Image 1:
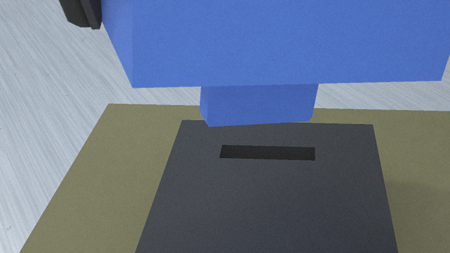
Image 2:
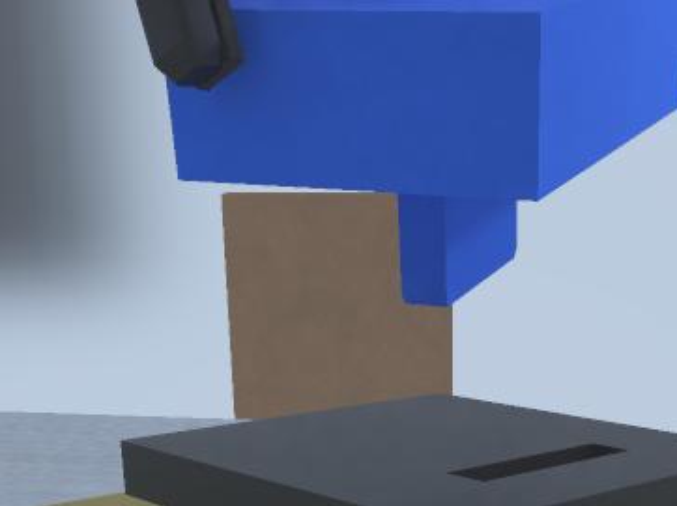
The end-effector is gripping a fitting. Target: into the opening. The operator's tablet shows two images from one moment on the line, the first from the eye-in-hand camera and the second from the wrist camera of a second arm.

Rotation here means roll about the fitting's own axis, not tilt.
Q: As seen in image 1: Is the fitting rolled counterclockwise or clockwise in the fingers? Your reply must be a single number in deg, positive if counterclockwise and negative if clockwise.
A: 23

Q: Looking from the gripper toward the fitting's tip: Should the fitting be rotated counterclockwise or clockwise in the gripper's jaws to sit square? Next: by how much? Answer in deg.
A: clockwise, 23°

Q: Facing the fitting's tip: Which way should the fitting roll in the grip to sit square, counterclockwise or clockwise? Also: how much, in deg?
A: counterclockwise, 23°

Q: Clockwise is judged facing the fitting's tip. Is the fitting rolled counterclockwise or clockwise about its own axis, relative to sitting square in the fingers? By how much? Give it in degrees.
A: clockwise, 23°
